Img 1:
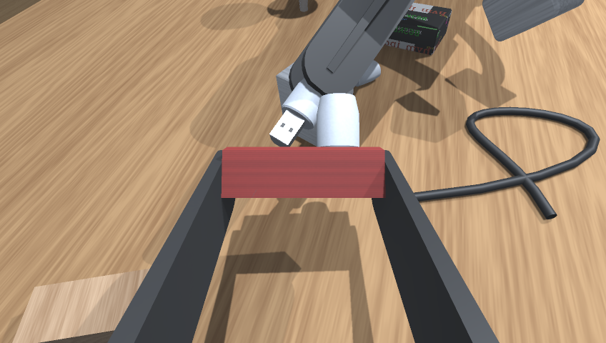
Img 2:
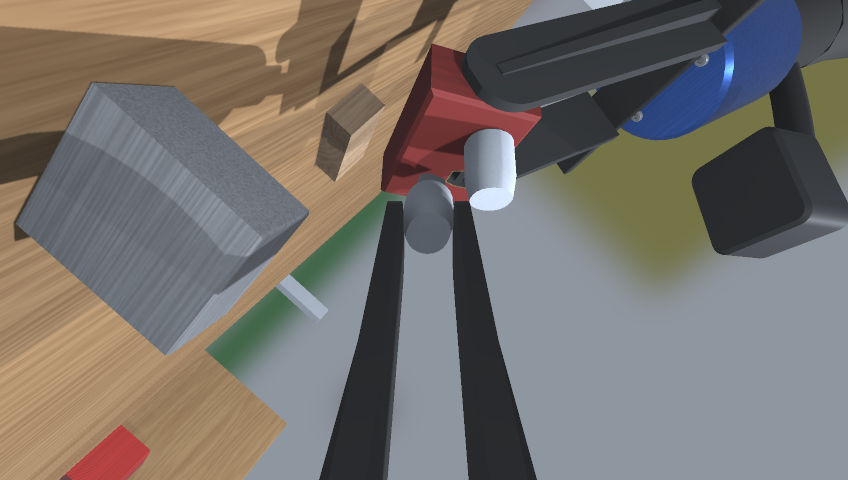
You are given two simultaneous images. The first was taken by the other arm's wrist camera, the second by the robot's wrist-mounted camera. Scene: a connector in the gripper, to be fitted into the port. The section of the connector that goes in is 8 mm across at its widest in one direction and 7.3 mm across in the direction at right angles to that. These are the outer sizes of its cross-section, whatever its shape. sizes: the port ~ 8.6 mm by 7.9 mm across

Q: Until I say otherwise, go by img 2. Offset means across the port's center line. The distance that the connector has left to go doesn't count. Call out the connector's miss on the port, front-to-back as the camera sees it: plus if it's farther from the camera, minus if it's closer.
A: -2.4 mm
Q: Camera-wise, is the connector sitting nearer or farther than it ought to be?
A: nearer
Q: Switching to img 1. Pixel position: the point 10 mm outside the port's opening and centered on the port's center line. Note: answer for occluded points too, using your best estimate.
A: [280, 121]
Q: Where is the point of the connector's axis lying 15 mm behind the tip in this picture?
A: [300, 112]
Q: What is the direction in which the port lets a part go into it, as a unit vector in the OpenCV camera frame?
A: [0.00, 1.00, -0.08]
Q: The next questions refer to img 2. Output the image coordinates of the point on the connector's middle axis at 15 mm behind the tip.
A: [428, 207]
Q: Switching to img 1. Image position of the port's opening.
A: [280, 150]
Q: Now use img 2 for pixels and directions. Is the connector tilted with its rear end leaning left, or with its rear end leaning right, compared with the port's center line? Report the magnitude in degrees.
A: 2° right
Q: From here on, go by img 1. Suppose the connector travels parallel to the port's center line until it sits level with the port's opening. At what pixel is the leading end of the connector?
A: [278, 153]
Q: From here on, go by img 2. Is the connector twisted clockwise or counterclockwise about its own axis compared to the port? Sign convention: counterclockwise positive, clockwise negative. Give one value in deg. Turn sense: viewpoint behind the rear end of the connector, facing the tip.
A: -4
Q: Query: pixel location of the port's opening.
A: [461, 178]
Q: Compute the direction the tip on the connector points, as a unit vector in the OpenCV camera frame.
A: [0.01, -0.50, 0.87]
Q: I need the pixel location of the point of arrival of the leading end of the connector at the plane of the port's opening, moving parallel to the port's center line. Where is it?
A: [428, 174]
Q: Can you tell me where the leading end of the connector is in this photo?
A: [428, 185]
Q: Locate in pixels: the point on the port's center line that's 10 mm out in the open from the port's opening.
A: [461, 206]
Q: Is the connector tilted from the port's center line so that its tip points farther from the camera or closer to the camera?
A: farther
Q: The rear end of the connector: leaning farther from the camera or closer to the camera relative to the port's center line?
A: closer
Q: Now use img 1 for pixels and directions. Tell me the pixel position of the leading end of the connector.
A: [278, 143]
